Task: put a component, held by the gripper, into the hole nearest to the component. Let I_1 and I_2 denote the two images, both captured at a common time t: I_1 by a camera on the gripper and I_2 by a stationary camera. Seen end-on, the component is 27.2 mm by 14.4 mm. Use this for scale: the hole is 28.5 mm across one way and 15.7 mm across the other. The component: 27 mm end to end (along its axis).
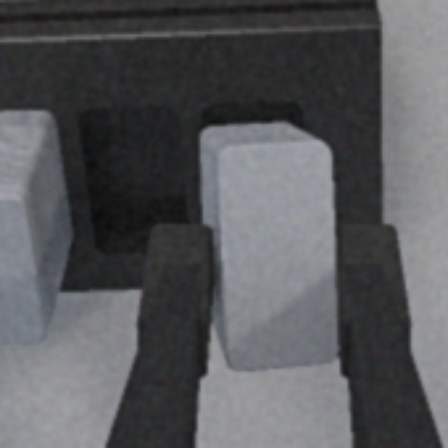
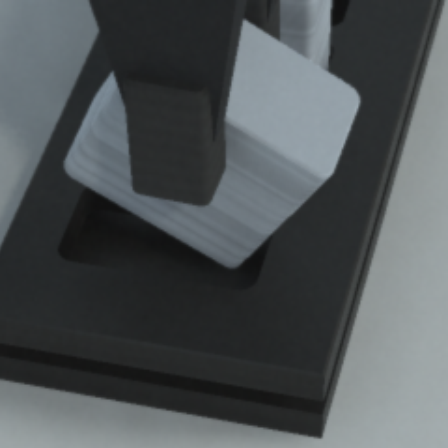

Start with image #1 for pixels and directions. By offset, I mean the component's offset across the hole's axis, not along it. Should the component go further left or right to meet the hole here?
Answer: right
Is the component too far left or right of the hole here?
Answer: left
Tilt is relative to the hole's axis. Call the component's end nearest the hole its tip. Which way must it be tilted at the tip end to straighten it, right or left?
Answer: right
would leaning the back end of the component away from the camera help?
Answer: yes
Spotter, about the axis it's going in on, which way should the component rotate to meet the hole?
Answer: Counterclockwise
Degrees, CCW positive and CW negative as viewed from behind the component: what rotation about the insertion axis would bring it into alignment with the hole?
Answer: 2°
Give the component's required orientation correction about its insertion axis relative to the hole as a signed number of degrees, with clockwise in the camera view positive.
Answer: -2°
